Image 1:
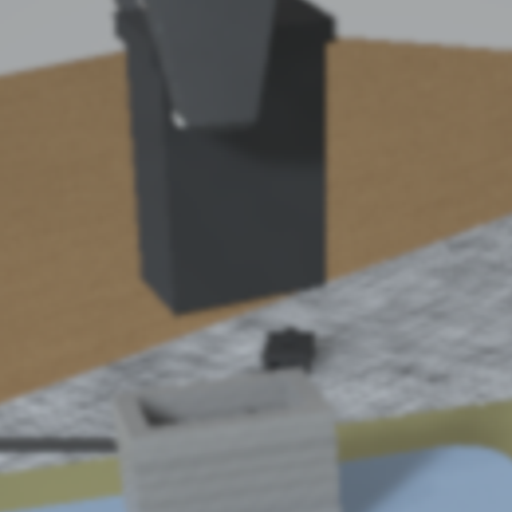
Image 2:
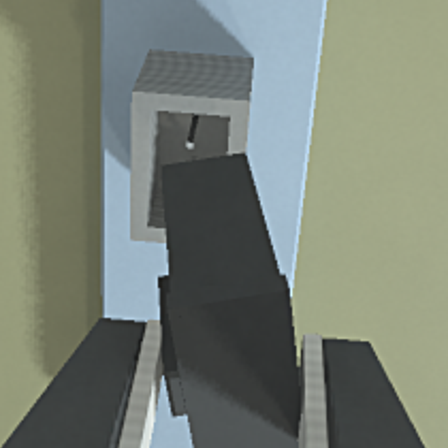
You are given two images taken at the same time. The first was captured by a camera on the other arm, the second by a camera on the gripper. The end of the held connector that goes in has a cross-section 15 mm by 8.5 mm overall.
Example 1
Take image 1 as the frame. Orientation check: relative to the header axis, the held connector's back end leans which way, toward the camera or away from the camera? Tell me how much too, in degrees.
Toward, 9.2°

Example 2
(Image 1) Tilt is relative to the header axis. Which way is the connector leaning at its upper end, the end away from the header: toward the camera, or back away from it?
Toward the camera

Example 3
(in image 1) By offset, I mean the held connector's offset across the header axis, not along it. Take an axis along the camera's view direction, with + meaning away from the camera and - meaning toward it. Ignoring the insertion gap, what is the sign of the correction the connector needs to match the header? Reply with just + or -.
+

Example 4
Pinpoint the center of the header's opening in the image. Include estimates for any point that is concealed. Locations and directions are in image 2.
(187, 173)

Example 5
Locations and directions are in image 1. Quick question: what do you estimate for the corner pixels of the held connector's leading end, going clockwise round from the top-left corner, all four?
(140, 281), (287, 253), (325, 288), (174, 319)

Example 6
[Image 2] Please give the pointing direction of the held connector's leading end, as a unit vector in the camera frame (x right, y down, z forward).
[-0.11, -0.43, 0.90]

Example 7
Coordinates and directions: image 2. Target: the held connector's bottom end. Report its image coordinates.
(212, 221)

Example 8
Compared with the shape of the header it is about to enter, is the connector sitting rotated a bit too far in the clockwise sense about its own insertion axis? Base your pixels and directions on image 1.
No

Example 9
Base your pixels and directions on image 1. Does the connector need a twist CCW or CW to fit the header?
It needs a 10.5° twist CW.

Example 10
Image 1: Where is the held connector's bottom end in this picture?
(233, 285)

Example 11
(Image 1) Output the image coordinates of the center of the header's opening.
(220, 401)

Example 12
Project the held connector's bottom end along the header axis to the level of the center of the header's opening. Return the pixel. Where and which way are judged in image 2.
(221, 164)

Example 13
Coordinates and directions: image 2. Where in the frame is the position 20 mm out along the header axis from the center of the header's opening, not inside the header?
(165, 273)

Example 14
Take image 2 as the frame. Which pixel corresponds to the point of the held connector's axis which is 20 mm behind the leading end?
(235, 349)

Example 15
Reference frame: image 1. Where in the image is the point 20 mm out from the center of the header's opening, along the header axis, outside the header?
(201, 196)

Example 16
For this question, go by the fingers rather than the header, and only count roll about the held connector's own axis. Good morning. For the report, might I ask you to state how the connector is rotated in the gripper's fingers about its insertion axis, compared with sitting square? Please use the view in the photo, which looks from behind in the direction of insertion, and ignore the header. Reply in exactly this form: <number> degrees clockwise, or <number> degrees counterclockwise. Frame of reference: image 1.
10.6 degrees counterclockwise

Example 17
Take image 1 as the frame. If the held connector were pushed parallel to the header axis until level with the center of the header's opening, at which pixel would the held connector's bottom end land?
(243, 412)

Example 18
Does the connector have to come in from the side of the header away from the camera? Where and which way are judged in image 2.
No

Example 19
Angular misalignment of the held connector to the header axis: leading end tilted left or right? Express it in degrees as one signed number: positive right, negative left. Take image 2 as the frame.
-9.4

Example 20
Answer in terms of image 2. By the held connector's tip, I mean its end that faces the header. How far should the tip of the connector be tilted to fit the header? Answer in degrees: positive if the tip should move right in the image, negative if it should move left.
+9.4°
